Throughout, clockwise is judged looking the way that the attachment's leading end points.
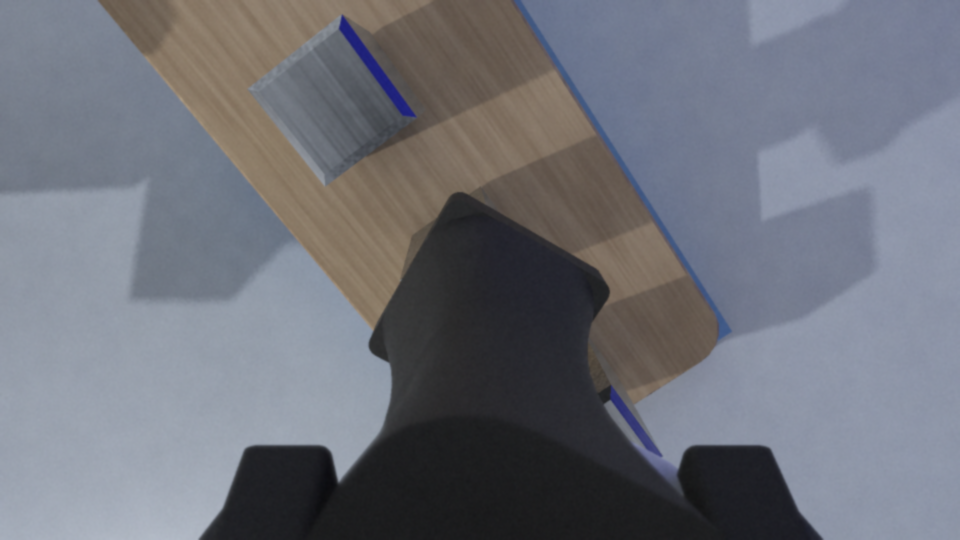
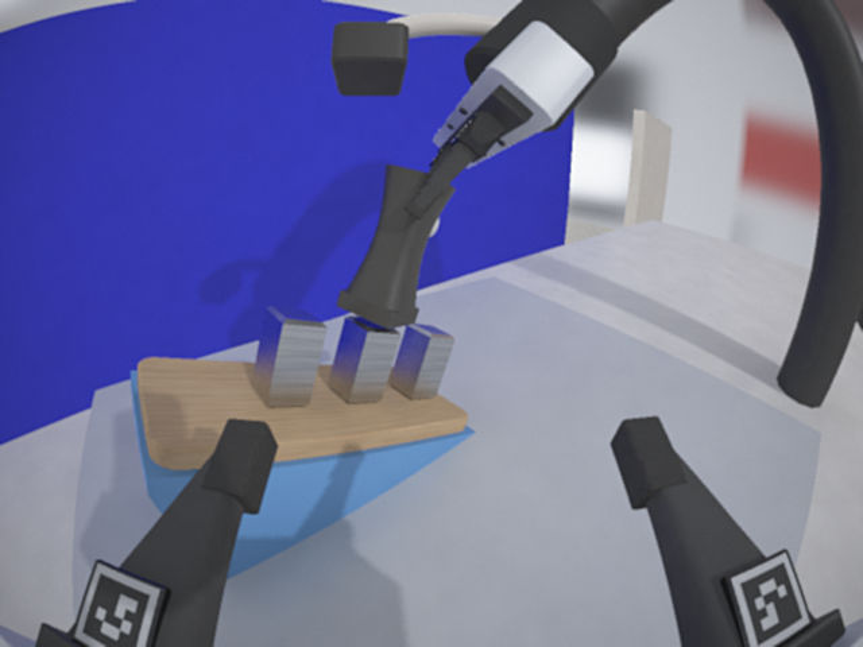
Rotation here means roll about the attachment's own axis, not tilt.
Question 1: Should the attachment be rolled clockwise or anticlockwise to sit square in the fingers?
Anticlockwise
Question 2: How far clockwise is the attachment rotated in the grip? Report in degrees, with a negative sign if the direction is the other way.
+30
